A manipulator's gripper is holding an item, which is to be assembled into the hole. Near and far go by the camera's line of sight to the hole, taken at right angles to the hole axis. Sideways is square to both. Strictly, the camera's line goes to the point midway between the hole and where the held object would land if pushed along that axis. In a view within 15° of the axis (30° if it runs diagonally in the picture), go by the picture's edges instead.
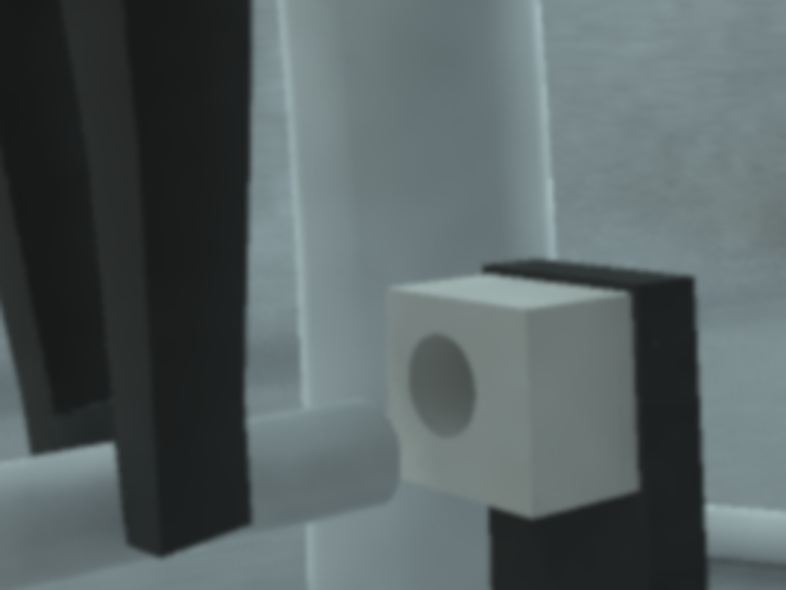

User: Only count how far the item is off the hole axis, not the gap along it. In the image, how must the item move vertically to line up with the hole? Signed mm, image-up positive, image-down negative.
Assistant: +7.5 mm

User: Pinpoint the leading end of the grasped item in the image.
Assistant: [375, 451]

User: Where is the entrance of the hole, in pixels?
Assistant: [441, 385]

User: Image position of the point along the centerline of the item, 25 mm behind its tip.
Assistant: [236, 479]

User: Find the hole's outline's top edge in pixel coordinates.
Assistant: [431, 334]

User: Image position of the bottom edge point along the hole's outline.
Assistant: [451, 438]

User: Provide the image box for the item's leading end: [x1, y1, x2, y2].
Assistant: [349, 407, 402, 495]

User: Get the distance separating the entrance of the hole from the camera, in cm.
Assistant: 24.8 cm

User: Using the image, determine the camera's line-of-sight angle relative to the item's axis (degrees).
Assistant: 52°

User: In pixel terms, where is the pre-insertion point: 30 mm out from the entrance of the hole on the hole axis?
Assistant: [285, 413]

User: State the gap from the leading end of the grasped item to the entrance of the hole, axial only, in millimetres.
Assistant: 13.8 mm

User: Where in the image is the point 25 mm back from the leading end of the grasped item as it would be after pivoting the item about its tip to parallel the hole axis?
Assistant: [236, 479]

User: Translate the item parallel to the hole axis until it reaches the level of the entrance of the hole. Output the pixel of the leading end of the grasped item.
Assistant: [444, 436]
